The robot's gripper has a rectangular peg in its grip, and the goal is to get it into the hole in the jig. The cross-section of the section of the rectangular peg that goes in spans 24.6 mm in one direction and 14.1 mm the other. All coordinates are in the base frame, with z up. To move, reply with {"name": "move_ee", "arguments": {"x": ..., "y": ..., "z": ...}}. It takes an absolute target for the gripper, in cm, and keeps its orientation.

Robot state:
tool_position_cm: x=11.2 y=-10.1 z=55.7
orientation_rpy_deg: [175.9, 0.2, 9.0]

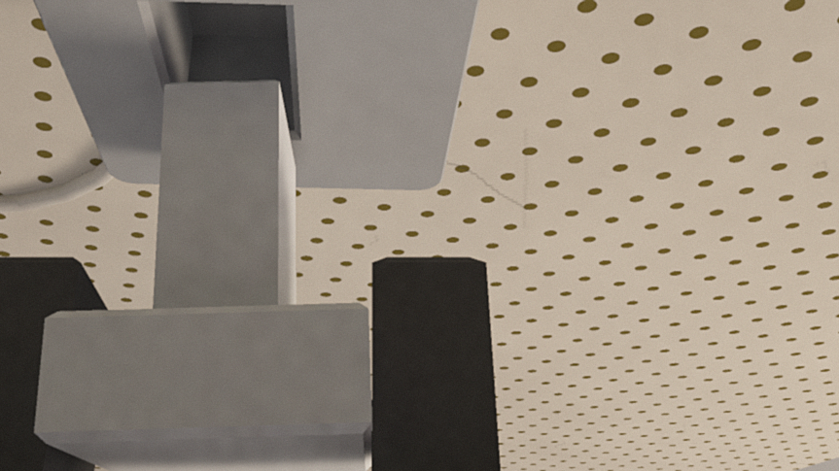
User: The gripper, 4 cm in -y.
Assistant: {"name": "move_ee", "arguments": {"x": 11.2, "y": -14.1, "z": 55.7}}
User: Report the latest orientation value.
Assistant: [175.9, 0.2, 9.0]
